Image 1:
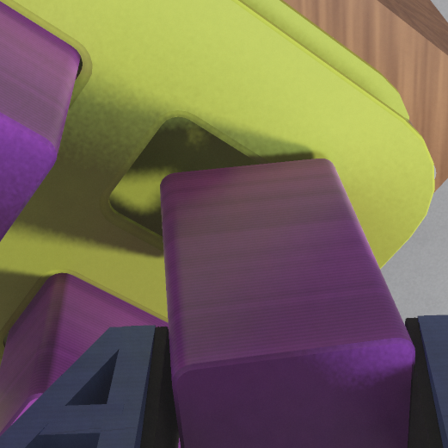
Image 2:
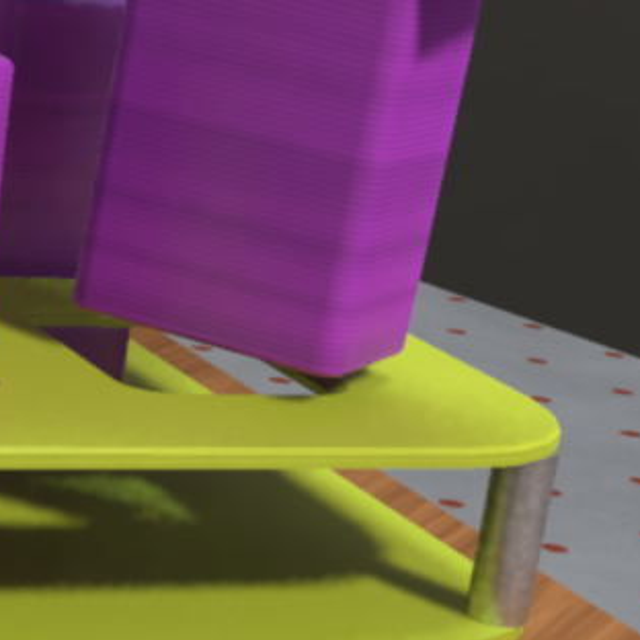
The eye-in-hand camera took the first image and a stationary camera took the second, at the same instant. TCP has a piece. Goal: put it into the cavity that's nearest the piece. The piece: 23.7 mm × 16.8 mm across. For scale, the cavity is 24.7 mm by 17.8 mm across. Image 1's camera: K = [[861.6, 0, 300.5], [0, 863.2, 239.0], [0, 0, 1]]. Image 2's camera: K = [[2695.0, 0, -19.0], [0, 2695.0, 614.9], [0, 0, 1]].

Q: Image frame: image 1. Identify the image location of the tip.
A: [251, 218]
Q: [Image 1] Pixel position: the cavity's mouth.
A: [211, 206]
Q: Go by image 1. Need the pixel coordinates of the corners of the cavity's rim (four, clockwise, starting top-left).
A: [173, 111], [319, 203], [245, 288], [101, 209]
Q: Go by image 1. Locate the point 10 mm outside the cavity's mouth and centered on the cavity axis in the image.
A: [214, 245]
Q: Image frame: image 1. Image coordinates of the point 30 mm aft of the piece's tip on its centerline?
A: [283, 356]
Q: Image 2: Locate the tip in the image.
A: [237, 328]
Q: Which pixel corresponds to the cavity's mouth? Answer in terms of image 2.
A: [178, 348]
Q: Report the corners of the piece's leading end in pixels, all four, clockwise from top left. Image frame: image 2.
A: [61, 304], [152, 280], [410, 352], [333, 382]
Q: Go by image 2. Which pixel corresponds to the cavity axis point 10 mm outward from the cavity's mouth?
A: [195, 228]
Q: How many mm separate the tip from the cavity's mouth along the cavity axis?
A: 2.9 mm
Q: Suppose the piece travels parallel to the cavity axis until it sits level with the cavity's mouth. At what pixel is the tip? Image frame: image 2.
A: [232, 363]
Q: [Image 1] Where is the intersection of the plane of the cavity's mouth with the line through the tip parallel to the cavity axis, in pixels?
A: [249, 207]
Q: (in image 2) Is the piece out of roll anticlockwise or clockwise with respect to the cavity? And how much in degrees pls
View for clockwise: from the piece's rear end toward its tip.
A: anticlockwise, 40°
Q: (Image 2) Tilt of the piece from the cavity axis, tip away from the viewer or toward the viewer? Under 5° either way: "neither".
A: neither
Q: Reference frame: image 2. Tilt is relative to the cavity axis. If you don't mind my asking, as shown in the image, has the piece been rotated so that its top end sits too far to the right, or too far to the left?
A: Its top end sits 3° too far to the right.
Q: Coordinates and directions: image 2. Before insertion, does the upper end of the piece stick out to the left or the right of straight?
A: right
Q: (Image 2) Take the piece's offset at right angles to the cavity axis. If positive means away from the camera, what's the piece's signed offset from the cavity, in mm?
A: -2.7 mm
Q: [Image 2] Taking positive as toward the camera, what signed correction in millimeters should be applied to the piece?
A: -2.7 mm
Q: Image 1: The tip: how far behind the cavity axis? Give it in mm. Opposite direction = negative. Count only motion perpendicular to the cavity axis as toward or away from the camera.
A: 0.9
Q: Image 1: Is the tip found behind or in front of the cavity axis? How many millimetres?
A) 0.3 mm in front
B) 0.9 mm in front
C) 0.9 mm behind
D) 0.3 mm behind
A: C
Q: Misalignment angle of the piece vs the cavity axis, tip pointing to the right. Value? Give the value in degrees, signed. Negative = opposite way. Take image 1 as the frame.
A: -3
